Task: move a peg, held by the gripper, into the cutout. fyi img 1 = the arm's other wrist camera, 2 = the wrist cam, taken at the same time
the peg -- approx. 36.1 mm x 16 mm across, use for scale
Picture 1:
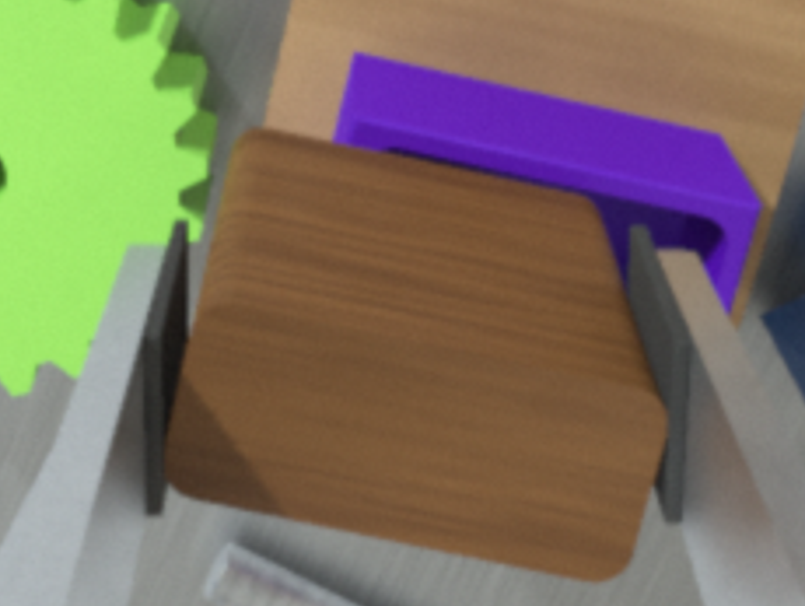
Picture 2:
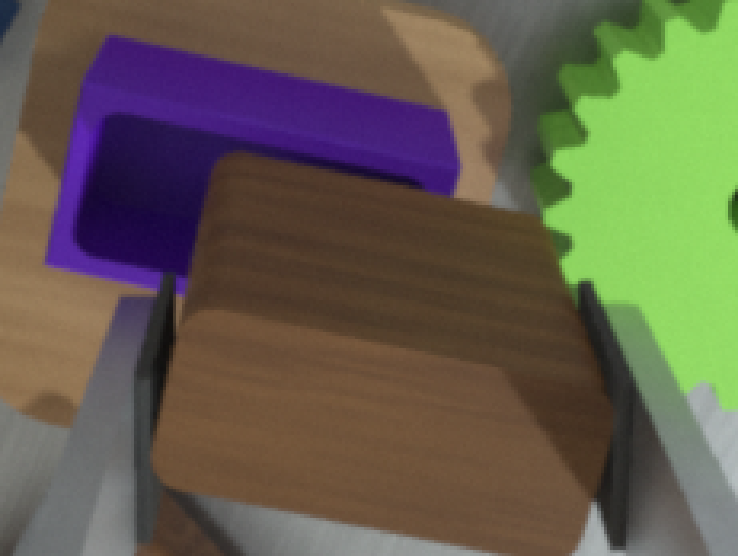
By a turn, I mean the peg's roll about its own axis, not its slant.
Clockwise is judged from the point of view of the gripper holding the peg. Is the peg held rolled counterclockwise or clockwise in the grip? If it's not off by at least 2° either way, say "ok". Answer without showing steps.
clockwise

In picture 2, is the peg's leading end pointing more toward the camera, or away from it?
away
